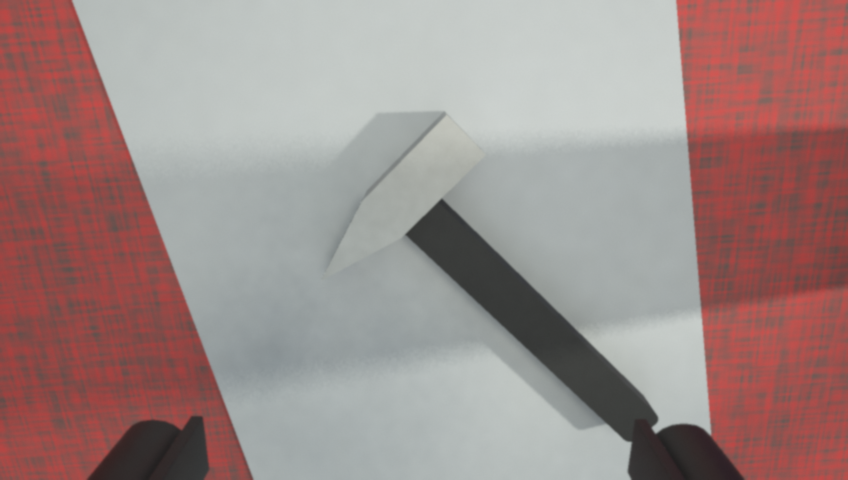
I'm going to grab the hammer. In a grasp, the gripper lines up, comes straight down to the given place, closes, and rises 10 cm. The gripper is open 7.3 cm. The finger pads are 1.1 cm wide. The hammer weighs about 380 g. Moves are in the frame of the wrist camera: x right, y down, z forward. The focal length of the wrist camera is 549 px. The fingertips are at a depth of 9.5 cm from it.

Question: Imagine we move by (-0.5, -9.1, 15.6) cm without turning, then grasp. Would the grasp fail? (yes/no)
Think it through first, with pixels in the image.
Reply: Open fingertips: (331, 116) and (490, 118)
Their height above the table: 0.8 cm
Way in: clear.
The fingers overlap it by 1.7 cm from their tips.
They meet a corner or a slope.
That's too steep for friction to hold.
Answer: yes

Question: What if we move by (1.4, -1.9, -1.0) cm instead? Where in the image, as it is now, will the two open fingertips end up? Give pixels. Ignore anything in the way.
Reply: (273, 343) and (744, 347)

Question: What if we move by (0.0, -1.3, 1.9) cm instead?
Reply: (244, 343) and (594, 346)
